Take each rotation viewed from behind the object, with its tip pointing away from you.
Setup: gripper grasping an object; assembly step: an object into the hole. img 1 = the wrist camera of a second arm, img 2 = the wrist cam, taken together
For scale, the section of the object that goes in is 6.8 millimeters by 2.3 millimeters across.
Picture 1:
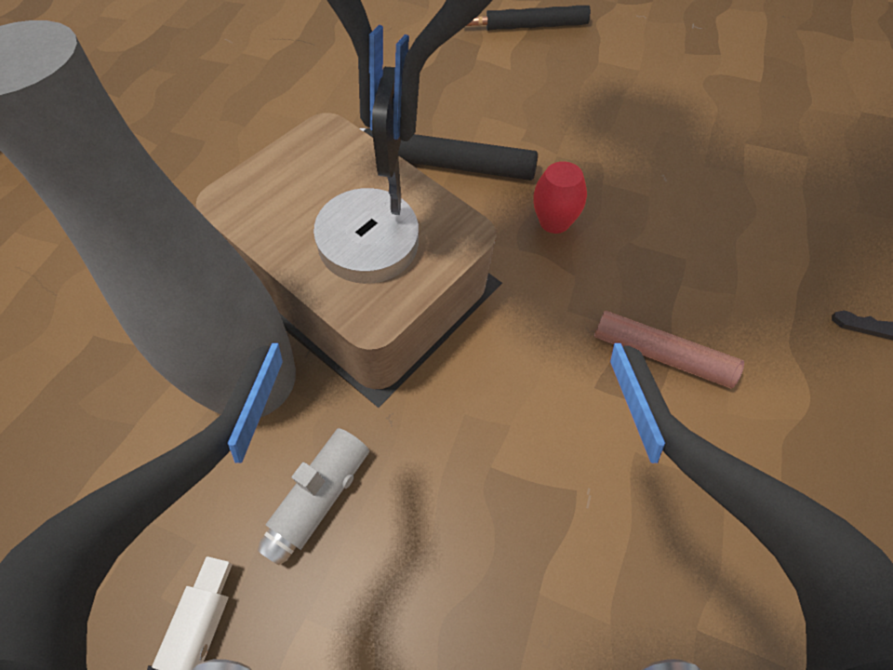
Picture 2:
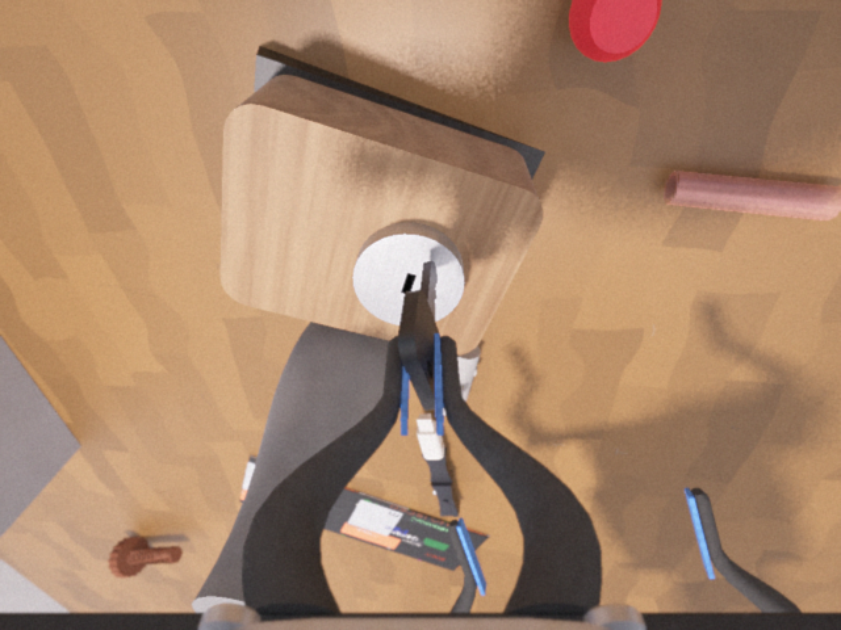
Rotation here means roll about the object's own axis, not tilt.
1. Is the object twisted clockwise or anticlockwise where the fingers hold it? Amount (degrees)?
17.1 deg anticlockwise
